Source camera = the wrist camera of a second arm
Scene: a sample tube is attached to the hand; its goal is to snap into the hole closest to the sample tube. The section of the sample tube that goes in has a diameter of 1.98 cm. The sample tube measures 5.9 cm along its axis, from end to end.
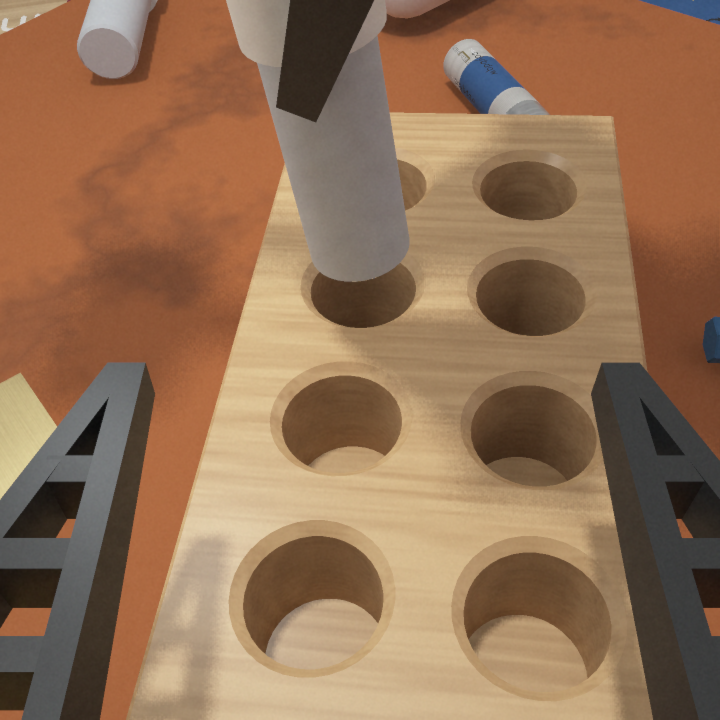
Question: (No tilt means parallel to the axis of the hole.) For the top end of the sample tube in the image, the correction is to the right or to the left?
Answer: right

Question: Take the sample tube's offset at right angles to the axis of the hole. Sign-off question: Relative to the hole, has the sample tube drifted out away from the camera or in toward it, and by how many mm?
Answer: In toward the camera, 1 mm

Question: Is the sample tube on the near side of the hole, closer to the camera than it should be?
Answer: Yes
